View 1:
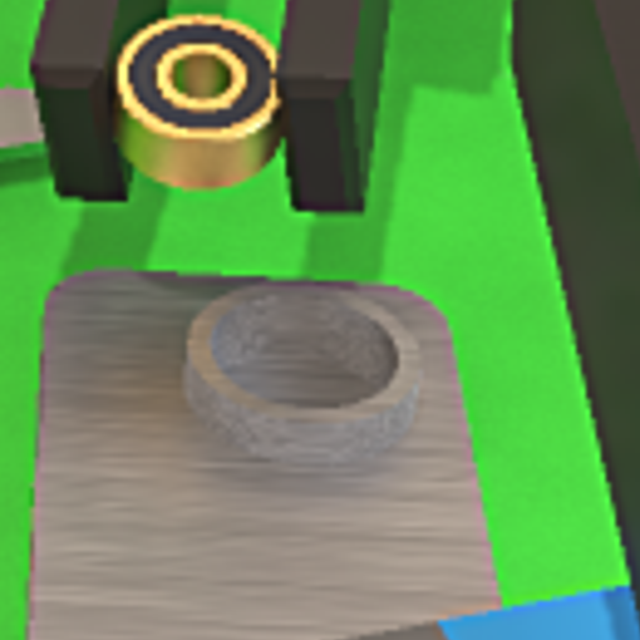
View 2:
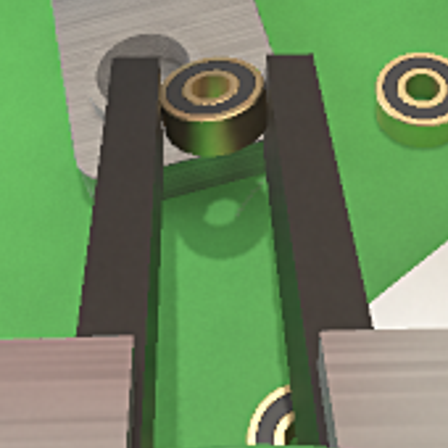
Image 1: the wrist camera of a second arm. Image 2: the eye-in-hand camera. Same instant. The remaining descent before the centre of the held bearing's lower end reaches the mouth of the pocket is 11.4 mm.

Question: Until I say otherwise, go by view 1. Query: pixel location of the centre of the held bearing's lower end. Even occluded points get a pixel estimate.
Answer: x=198, y=124

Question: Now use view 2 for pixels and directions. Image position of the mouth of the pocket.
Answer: x=143, y=70

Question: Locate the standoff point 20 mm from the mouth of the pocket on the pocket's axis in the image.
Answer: x=124, y=7

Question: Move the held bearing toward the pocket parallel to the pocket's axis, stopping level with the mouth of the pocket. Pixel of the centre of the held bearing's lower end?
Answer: x=224, y=155

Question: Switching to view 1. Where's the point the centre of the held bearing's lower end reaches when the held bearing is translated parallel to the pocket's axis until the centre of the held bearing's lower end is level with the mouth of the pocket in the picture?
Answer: x=191, y=210

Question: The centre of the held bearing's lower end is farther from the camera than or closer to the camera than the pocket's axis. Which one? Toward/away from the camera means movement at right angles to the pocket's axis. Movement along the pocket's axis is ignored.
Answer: farther

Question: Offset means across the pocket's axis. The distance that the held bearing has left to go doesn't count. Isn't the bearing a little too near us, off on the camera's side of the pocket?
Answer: No

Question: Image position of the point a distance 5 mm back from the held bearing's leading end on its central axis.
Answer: x=200, y=94

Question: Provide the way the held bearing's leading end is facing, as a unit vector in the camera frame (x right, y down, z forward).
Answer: [-0.02, 0.79, 0.61]

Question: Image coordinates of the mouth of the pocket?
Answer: x=304, y=349

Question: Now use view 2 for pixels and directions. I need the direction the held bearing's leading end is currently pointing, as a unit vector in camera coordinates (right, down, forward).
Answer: [0.14, 0.85, 0.51]

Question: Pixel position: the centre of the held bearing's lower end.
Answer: x=216, y=121

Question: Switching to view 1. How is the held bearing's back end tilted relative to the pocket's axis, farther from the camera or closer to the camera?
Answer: closer

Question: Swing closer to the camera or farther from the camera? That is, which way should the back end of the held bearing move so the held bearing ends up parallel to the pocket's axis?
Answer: farther

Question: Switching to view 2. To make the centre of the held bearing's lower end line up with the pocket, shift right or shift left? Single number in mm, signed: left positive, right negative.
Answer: 11.4
